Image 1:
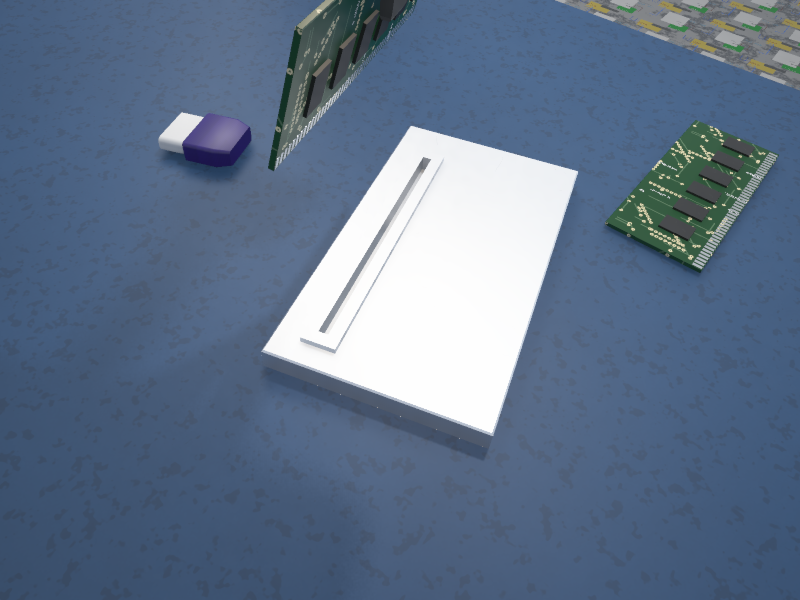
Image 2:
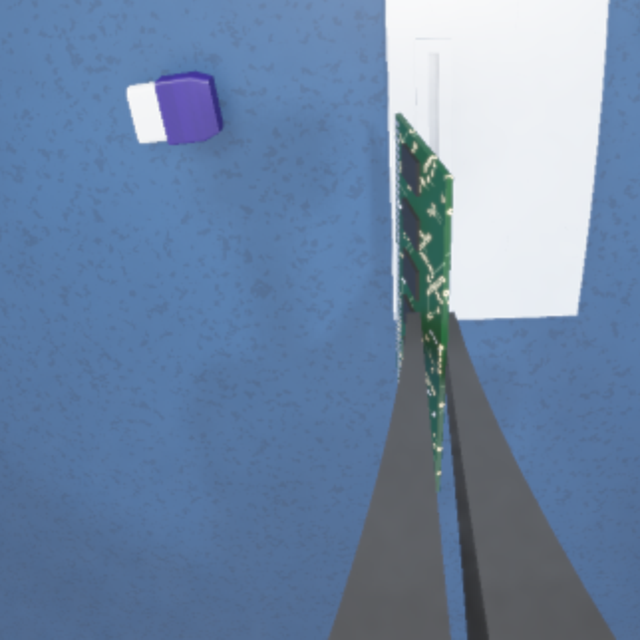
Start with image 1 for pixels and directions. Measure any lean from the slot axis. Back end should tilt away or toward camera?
away

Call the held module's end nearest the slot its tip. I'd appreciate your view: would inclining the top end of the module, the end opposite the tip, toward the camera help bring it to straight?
No

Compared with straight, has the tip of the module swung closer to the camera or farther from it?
farther

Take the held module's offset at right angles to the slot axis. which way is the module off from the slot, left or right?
left

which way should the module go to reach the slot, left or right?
right

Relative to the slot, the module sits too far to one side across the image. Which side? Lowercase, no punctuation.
left

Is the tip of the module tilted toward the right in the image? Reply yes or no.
no

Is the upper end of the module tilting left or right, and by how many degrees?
Right, 14 degrees

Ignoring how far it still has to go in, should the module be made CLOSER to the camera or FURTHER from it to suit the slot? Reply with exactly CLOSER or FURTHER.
CLOSER

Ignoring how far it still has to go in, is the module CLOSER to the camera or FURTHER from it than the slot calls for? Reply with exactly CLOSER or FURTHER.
FURTHER

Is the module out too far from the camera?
Yes
